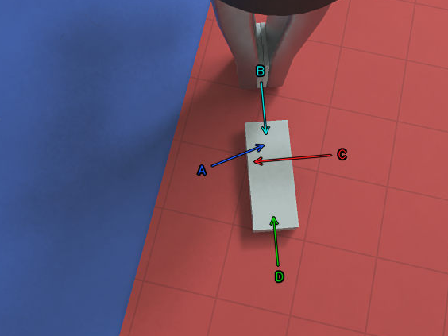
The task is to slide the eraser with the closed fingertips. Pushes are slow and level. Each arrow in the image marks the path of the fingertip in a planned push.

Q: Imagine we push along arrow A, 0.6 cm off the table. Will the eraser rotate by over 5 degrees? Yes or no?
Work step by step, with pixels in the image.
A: The push goes from (212, 165) to (263, 145).
In the image, it goes mostly right.
The center of mass is at (270, 175).
The push's line passes above the center of mass.
Pushing right, above the center of mass, turns it clockwise.
Answer: Yes
